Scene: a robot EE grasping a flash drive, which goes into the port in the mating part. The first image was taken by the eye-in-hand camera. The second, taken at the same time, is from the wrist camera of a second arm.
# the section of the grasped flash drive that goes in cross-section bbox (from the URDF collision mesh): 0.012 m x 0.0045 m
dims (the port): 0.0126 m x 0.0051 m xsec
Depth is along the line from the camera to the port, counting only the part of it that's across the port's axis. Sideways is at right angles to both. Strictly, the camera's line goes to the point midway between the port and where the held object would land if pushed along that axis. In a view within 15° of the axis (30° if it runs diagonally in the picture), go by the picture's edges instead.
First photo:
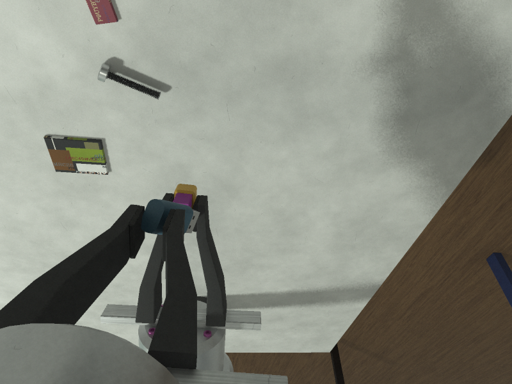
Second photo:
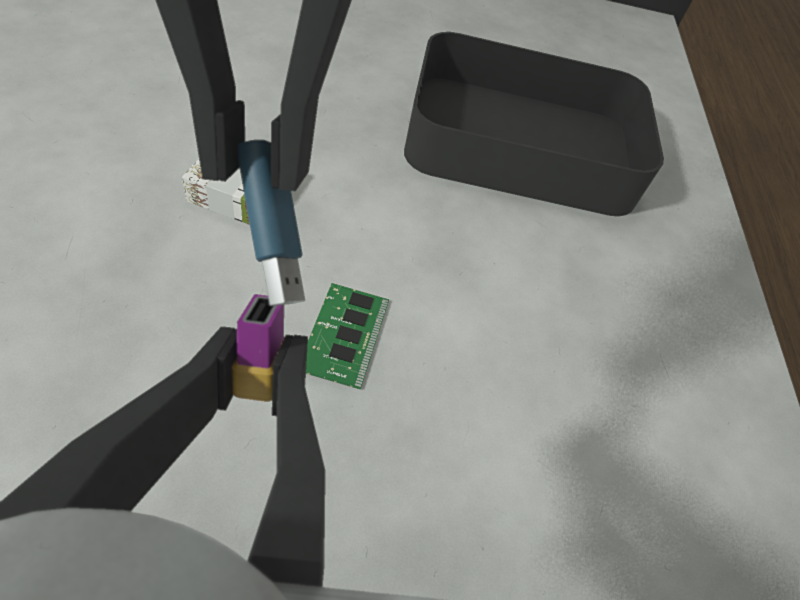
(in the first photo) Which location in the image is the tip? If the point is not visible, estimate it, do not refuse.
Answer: (192, 221)
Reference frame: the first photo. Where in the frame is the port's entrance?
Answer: (179, 216)
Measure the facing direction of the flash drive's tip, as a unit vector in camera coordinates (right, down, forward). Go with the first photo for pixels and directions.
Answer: [0.24, 0.13, 0.96]
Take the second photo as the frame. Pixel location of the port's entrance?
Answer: (261, 309)
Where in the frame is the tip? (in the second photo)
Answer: (288, 303)
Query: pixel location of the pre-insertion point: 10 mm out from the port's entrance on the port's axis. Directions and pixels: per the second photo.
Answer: (261, 276)
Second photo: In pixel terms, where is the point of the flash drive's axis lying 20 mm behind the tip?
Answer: (275, 229)
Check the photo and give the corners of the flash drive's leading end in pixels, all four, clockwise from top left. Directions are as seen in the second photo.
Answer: (269, 306), (284, 302), (306, 301), (291, 304)
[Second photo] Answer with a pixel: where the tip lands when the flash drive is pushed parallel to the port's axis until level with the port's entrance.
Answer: (288, 313)
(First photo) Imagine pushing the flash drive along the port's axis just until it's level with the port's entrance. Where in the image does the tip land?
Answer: (193, 218)
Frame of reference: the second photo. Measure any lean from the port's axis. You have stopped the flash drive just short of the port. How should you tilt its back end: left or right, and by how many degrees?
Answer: Right, 11°
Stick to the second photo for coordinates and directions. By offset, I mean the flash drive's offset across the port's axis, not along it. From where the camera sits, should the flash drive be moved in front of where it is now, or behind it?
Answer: behind
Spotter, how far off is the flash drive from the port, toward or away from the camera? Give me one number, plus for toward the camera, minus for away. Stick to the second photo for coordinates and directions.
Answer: +2.1 mm
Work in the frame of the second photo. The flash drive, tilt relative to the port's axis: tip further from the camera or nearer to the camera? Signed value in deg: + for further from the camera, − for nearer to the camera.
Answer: -33
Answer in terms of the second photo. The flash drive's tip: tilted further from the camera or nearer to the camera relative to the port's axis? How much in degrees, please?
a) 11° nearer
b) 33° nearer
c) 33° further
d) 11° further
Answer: b
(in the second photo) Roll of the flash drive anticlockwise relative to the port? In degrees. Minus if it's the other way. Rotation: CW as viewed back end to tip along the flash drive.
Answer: -12
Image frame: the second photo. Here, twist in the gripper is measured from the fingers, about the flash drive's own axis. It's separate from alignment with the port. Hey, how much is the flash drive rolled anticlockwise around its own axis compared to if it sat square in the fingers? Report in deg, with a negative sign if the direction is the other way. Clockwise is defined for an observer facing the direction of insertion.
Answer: -17
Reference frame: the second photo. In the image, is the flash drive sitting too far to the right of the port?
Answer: Yes
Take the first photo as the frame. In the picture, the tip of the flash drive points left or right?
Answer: right
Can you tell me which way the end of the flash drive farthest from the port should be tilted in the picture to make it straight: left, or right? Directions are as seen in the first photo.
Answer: Right
